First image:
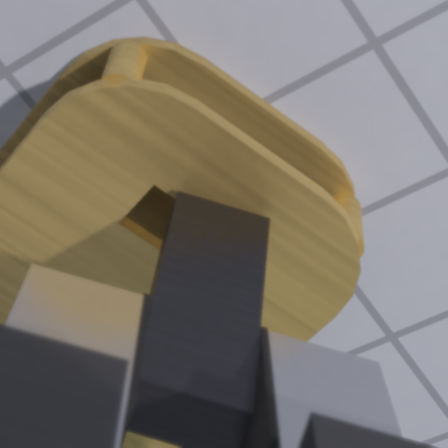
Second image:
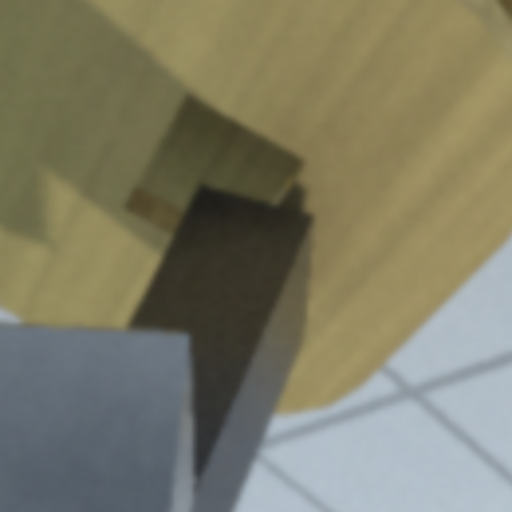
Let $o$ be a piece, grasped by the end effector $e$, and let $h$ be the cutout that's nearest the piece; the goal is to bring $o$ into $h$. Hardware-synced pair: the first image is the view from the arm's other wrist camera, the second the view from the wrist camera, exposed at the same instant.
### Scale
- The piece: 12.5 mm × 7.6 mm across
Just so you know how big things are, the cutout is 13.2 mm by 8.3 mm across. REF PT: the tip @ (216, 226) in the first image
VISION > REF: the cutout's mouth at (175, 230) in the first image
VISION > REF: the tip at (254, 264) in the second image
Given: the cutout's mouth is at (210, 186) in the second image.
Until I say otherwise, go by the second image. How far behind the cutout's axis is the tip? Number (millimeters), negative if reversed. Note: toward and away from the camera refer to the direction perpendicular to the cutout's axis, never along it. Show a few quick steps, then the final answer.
The second image: tip at (254, 264), cutout at (210, 186)
The first image: tip at (216, 226), cutout at (175, 230)
Let g be the gap along the axis, d the offset away from the second image's camera, and s the offset to the right in the second image
s ≈ 4.7 mm
In the second image it looks 3.3 mm out along the axis: 0.78 g + 0.63 d - 0.02 s = 3.3
In the first image it looks 5.2 mm across the axis (right is positive): 0.92 d + 0.39 s = 5.2
Solving: g = 1.4 mm, d = 3.7 mm
Answer: 3.7
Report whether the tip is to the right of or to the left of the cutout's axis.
right
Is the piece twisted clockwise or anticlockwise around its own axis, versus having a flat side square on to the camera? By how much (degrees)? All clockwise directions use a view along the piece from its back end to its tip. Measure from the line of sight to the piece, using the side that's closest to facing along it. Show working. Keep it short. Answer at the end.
Across its tip, its midline runs from (199, 249) to (309, 280)
Square to the camera, that would run from (201, 240) to (307, 288)
So it's rolled about 14° anticlockwise
Answer: 14° anticlockwise
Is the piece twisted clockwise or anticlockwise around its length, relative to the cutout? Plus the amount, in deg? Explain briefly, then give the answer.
Across its tip, its midline runs from (199, 249) to (309, 280)
Matched to the cutout, that would run from (203, 236) to (304, 292)
So it's rolled about 22° anticlockwise
Answer: 22° anticlockwise
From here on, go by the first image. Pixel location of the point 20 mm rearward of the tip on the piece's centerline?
(199, 330)
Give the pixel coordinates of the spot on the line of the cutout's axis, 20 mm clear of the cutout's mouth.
(157, 334)
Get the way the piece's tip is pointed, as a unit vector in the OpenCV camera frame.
[0.14, -0.47, 0.87]
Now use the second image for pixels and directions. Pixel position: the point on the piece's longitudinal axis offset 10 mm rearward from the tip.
(201, 381)
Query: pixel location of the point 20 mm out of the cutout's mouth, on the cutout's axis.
(86, 437)
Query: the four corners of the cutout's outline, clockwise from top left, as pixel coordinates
(187, 92), (308, 161), (231, 268), (122, 208)
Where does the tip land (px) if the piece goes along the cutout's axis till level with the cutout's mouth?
(261, 249)
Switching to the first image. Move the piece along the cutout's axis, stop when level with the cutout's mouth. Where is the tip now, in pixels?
(216, 220)
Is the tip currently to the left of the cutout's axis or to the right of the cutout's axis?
right
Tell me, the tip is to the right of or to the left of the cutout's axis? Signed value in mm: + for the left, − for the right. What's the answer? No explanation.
-5.2
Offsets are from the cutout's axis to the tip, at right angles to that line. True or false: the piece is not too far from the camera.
True
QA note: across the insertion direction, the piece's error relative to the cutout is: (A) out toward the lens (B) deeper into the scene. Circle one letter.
A
